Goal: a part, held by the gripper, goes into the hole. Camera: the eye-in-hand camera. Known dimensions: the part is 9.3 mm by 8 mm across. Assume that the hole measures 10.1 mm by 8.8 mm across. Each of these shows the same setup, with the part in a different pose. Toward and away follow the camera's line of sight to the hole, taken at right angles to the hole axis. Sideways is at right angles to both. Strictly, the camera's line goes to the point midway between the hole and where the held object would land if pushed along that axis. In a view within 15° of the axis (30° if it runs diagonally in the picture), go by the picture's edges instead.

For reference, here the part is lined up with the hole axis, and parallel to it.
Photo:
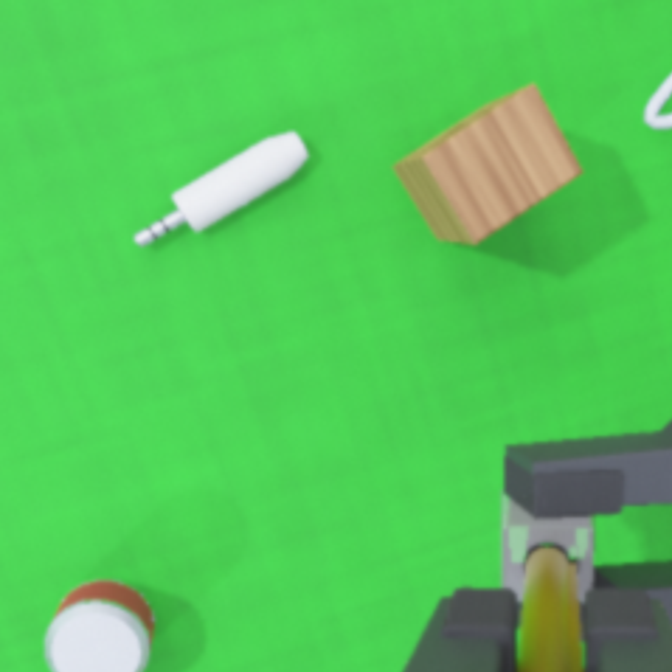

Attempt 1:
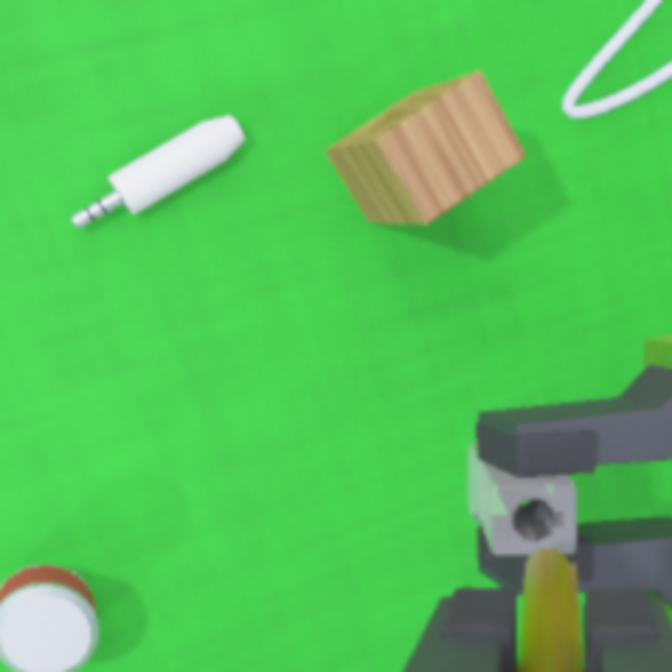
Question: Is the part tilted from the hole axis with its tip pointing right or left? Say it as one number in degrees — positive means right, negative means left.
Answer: +7

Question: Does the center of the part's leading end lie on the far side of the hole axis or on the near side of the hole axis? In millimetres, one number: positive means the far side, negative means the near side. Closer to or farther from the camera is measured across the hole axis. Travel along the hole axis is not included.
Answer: +3.9

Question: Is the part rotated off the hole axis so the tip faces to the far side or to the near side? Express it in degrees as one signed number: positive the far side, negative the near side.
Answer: +4

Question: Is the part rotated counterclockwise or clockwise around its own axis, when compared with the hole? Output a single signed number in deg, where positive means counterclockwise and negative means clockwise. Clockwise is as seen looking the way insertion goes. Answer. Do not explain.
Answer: 0

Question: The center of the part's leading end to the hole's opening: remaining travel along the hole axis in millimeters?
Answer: Unclear from nearly end-on: roughly 7 to 32 mm. A side view would help.

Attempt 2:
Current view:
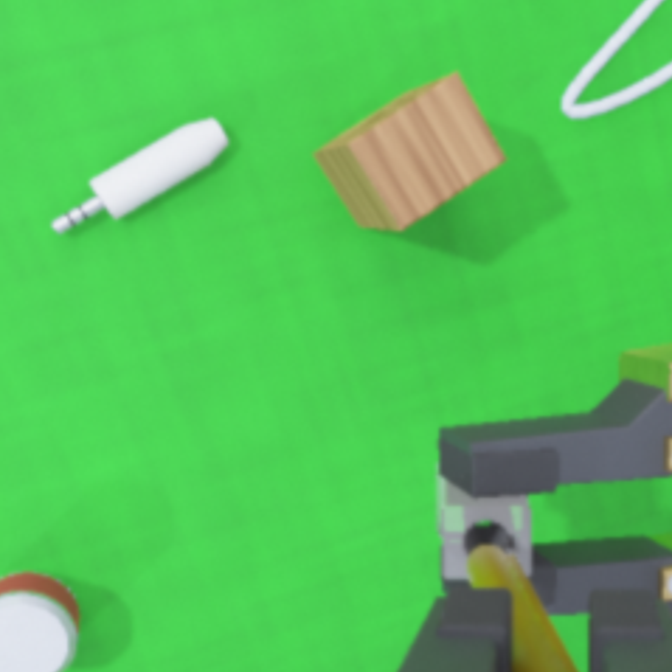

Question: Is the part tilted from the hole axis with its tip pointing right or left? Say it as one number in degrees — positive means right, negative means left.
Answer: -6

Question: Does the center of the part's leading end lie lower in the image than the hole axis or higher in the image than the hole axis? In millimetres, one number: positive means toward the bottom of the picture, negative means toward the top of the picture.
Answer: +1.6

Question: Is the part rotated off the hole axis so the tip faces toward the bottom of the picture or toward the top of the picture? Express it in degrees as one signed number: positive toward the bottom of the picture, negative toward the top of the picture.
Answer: 0

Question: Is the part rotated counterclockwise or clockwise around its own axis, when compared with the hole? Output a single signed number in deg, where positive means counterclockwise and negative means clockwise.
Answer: +13

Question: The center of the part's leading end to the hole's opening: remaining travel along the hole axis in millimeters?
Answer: Unclear from nearly end-on: roughly 0 to 22 mm. A side view would help.

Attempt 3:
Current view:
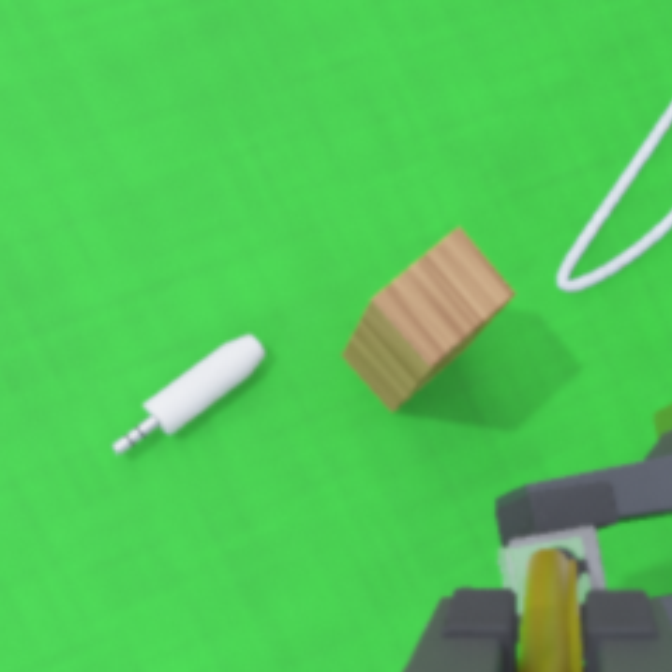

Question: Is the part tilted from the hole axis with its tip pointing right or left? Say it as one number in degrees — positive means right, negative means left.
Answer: +3

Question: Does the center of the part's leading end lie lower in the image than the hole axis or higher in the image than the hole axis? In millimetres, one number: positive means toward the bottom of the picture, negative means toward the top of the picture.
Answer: -0.1

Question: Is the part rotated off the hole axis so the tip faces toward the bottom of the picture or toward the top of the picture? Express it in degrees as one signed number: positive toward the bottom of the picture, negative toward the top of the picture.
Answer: -18

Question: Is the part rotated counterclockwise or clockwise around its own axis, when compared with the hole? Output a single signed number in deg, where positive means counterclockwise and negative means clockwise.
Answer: -2

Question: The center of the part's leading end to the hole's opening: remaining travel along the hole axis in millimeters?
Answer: Unclear from nearly end-on: roughly 0 to 19 mm. A side view would help.

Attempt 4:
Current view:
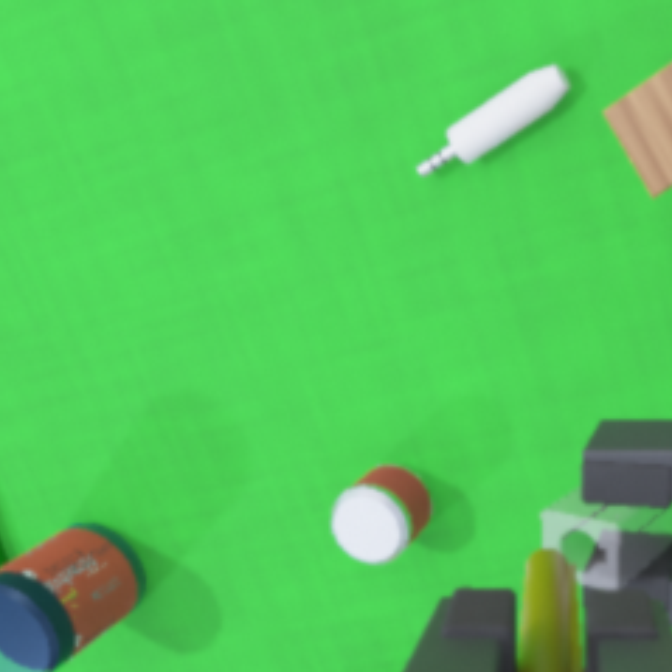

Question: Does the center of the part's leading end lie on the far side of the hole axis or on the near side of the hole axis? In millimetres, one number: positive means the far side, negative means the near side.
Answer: -1.9

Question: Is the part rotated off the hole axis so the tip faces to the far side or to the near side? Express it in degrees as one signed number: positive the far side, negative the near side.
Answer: +28

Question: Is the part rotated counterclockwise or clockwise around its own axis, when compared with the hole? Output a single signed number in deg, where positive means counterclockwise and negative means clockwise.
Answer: +1

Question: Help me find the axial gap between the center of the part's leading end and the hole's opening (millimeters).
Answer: 13.6 mm

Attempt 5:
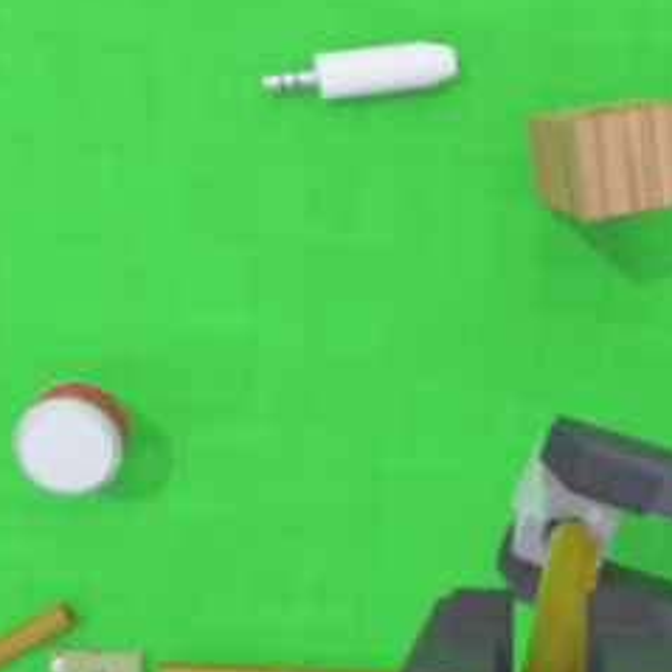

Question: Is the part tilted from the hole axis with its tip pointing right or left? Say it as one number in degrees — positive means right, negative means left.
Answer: +4

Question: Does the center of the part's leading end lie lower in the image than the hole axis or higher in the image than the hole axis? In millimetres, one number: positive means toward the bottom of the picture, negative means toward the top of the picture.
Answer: -2.2

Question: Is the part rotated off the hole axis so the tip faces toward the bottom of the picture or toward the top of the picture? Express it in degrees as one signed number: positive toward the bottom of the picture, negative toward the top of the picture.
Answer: -5

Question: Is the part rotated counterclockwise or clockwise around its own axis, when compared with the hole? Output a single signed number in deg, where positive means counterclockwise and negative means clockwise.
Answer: +22

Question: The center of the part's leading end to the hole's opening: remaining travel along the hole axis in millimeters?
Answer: Unclear from nearly end-on: roughly 0 to 24 mm. A side view would help.

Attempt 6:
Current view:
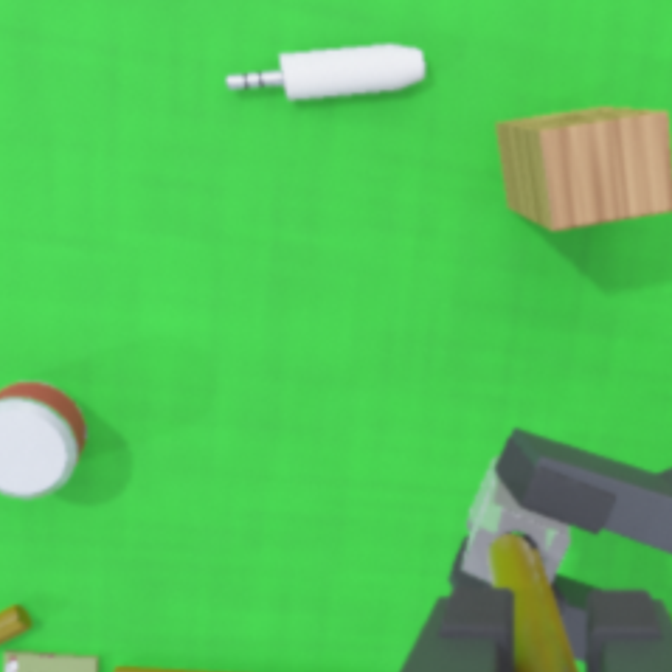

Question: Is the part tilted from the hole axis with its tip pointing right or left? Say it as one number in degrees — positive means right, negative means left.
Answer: -7

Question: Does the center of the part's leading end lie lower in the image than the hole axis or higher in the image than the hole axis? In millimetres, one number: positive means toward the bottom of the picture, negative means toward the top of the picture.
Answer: -1.7

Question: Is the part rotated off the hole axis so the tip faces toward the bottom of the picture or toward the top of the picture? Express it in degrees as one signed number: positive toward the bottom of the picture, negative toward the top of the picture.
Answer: -3

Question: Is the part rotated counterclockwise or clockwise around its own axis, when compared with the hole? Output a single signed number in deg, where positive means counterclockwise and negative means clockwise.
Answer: +23

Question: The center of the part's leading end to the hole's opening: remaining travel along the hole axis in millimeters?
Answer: Unclear from nearly end-on: roughly 0 to 18 mm. A side view would help.

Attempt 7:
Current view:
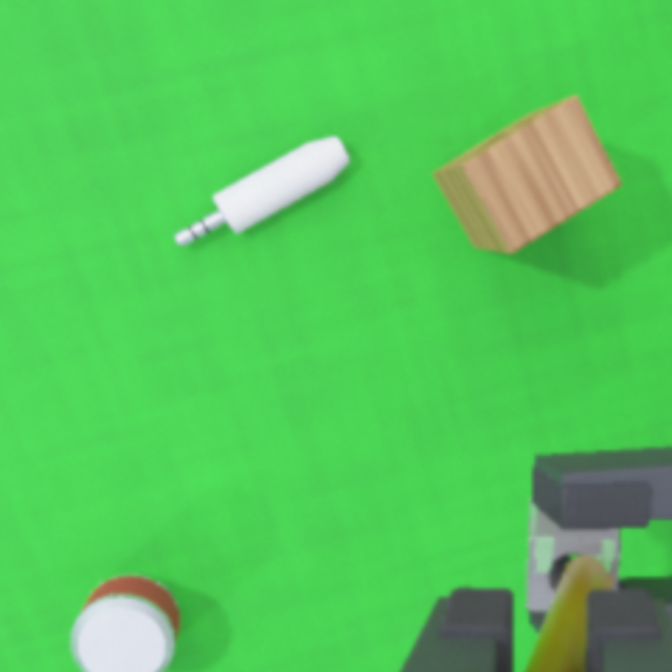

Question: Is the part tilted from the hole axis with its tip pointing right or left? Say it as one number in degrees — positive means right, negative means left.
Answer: +4

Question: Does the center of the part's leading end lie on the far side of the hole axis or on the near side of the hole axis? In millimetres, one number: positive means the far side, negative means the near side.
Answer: -0.6

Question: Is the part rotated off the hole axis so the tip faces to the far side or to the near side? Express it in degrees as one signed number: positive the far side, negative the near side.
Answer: +1

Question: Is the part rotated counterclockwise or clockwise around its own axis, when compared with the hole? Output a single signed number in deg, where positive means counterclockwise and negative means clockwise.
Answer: -6

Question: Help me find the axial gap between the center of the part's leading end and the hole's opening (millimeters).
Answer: 1.0 mm
